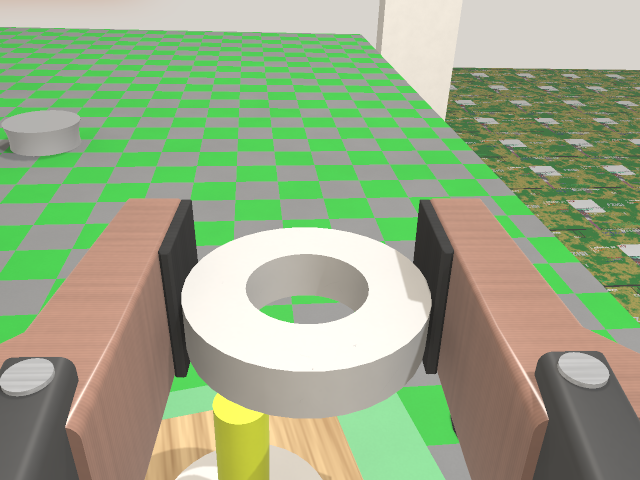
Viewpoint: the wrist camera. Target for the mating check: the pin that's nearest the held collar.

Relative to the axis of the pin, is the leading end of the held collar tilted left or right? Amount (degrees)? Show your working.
Leading end at (306, 329)
10 mm back along its center line: (307, 278)
If it were straight, that would be at (308, 278)
The difference has a component of 0.5 px left
At about 6.4 px/mm, that's 0.5 / 6.4 = 0.1 mm
Its rear end leans asin(0.1 / 10) = 1° that way, so its leading end points right
Answer: right, 1°
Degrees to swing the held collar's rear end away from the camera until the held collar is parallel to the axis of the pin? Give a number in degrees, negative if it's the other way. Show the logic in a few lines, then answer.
Leading end at (306, 329)
10 mm back along its center line: (307, 278)
If it were straight, that would be at (308, 278)
The difference has a component of 0.1 px farther from the camera
At about 3.6 px/mm, that's 0.1 / 3.6 = 0.0 mm
Its rear end leans asin(0.0 / 10) = 0° that way
Answer: 0
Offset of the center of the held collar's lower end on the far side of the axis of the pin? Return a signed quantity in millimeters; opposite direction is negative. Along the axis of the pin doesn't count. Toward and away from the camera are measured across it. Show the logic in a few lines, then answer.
Leading end at (306, 329), pin at (240, 402)
Gap along the axis ≈ 22.1 mm
Pushed straight on, it lands at (303, 424)
Its miss has a component of 24.4 px closer to the camera
Scale that way ≈ 4.1 px/mm
Offset = 24.4 / 4.1 = 6.0 mm
Answer: -6.0
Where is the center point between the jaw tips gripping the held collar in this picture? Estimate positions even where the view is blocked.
(306, 257)
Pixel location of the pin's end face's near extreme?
(239, 424)
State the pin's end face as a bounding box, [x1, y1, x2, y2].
[212, 382, 268, 424]
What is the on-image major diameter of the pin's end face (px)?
56 px
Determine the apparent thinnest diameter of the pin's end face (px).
41 px
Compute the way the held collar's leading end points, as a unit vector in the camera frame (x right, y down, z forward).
[-0.03, 0.88, 0.48]
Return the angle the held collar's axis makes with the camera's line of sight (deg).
51°
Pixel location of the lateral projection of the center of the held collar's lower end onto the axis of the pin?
(236, 308)
